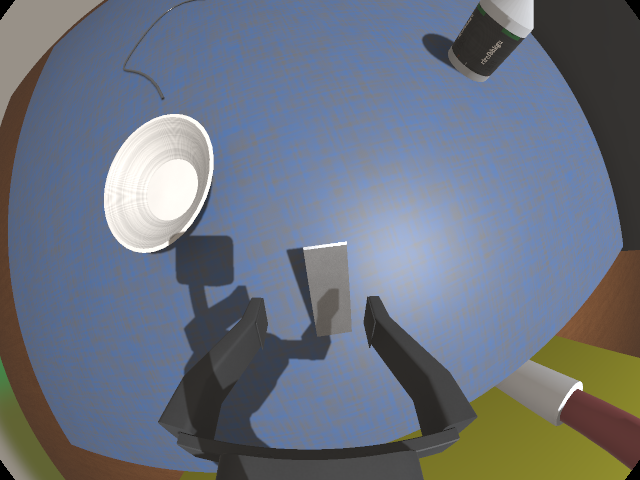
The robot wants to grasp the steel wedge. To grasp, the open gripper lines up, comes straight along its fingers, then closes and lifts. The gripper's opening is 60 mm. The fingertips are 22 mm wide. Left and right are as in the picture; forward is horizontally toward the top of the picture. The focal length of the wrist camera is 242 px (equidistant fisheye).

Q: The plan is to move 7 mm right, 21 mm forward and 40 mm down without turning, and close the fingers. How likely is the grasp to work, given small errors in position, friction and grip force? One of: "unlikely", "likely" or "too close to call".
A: too close to call

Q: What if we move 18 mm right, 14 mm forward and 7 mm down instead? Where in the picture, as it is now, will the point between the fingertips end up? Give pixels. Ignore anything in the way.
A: (344, 287)

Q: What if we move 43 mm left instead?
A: (245, 309)

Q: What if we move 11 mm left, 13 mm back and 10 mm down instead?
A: (297, 327)

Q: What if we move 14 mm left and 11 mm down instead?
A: (293, 307)

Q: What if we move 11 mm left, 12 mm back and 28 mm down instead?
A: (300, 319)

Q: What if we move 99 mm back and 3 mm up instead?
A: (316, 441)

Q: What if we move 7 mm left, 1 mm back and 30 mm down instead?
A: (305, 303)

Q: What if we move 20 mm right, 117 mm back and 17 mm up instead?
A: (345, 466)
